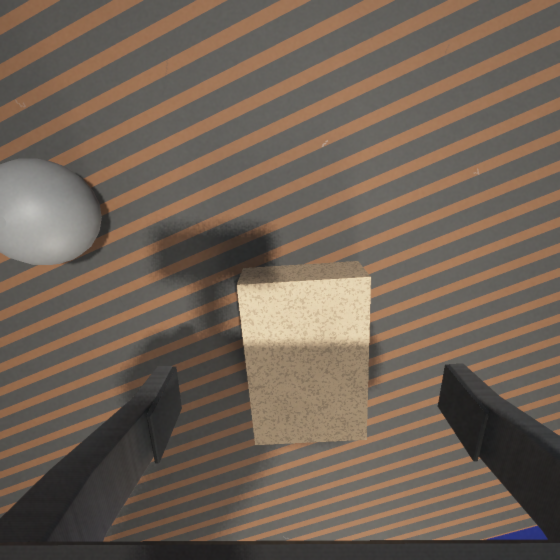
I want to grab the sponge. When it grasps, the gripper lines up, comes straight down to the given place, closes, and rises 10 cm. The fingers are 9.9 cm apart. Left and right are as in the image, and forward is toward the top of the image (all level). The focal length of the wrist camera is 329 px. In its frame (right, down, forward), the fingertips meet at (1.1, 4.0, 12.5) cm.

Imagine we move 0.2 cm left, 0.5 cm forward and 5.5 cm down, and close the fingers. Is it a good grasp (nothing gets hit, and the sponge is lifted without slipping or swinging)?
No.

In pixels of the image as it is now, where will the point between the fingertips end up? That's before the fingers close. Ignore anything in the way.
(297, 313)
